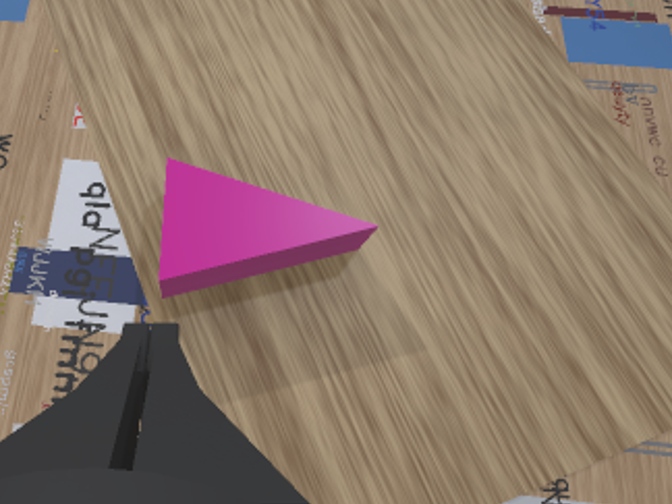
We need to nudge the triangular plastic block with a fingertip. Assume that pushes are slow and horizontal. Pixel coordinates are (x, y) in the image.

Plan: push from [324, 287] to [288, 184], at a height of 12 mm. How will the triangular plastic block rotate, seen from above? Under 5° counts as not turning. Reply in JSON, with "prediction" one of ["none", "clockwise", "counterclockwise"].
{"prediction": "counterclockwise"}
